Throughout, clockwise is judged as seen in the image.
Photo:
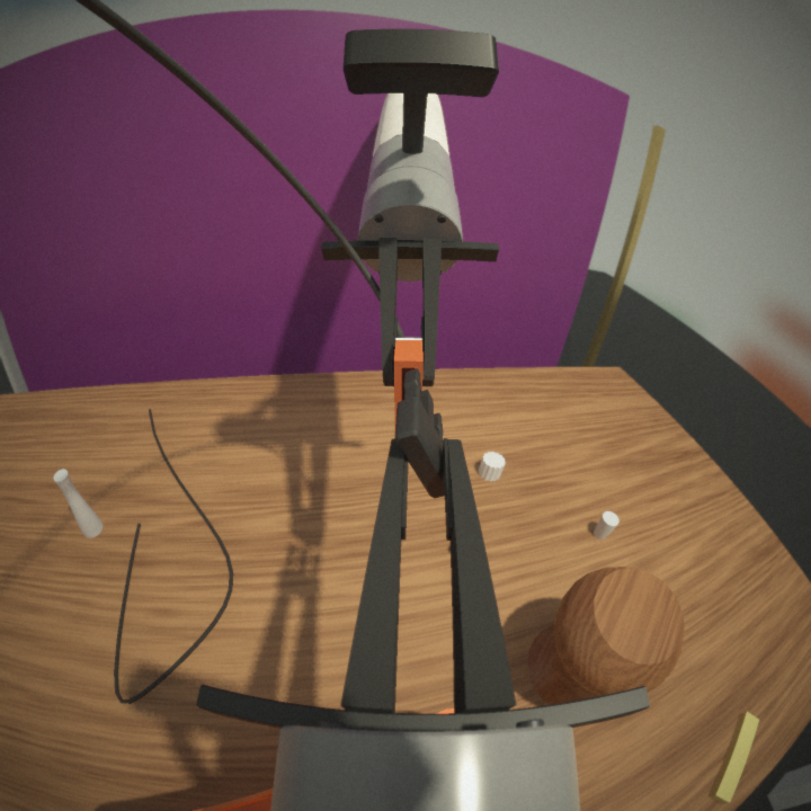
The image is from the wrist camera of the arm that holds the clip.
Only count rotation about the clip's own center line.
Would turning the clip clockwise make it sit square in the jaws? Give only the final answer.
yes
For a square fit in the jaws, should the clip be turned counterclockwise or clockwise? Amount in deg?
clockwise, 23°
